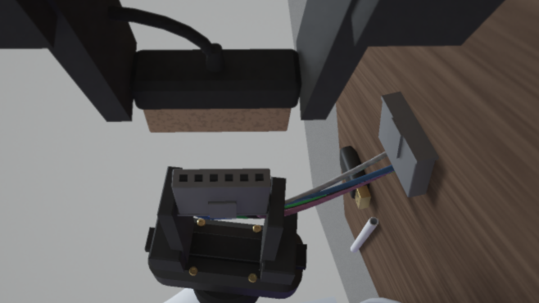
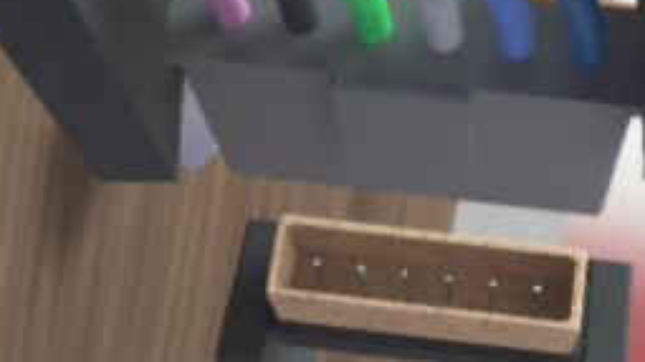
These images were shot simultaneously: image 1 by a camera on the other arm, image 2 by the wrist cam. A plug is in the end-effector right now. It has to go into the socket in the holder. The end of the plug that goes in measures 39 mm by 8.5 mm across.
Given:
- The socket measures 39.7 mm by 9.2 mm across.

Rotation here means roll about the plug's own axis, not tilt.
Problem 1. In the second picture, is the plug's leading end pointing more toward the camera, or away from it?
away

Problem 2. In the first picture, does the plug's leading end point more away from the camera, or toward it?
toward

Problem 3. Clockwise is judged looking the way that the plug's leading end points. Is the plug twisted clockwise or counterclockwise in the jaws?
clockwise

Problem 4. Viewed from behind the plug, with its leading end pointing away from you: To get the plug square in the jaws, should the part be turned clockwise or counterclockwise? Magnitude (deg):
7° counterclockwise

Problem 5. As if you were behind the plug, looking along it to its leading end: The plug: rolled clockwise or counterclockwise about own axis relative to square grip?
clockwise

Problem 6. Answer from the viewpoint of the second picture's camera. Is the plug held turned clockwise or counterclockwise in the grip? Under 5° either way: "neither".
clockwise
